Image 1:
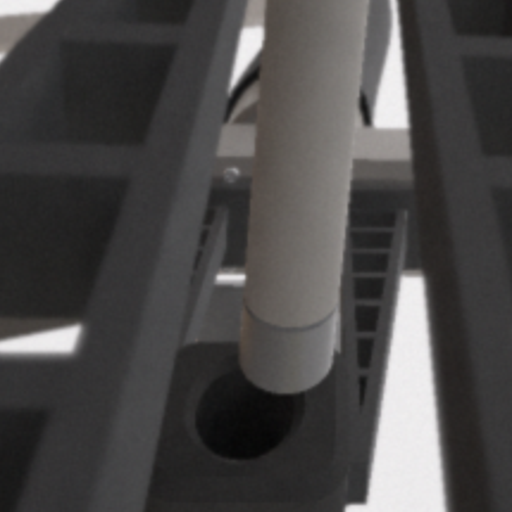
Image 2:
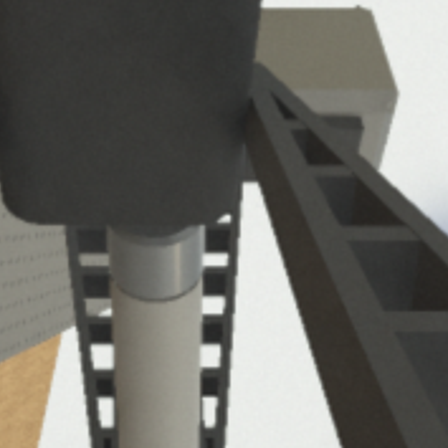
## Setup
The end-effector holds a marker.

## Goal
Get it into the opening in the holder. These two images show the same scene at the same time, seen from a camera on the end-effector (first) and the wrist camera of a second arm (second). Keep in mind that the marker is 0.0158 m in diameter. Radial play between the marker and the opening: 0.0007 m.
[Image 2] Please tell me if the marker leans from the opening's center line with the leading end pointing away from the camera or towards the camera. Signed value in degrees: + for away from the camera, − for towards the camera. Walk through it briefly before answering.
Leading end at [155, 207]
50 mm back along its center line: [158, 403]
If it were straight, that would be at [146, 379]
The difference has a component of 24.2 px towards the camera
At about 4.7 px/mm, that's 24.2 / 4.7 = 5.1 mm
Its back end leans asin(5.1 / 50) = 6° that way, so its leading end points away from the camera
=> 6

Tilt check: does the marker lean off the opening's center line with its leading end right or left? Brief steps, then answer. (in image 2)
Leading end at [155, 207]
50 mm back along its center line: [158, 403]
If it were straight, that would be at [146, 379]
The difference has a component of 11.7 px right
At about 5.21 px/mm, that's 11.7 / 5.21 = 2.2 mm
Its back end leans asin(2.2 / 50) = 3° that way, so its leading end points left
=> left

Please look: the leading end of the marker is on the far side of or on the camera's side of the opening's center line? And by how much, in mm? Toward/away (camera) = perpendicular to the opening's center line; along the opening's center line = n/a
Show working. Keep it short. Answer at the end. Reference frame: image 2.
Leading end at [155, 207], opening at [114, 162]
Gap along the axis ≈ 10.2 mm
Pushed straight in, it lands at [157, 162]
Its miss has a component of 0.5 px away from the camera
Scale that way ≈ 4.72 px/mm
Offset = 0.5 / 4.72 = 0.1 mm
=> 0.1 mm to the far side
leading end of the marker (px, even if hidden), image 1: [285, 359]
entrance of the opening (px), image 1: [245, 404]
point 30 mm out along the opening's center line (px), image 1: [247, 266]
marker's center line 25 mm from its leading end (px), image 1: [297, 230]
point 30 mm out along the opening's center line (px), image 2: [113, 283]
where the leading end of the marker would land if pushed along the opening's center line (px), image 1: [284, 404]

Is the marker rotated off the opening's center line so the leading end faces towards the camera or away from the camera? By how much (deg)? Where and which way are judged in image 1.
6° towards

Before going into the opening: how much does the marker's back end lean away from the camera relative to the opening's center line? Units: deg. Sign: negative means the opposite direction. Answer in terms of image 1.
6

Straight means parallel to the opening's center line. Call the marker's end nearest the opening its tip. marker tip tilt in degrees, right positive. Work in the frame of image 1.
-3

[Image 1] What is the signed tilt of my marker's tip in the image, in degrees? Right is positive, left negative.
-3°
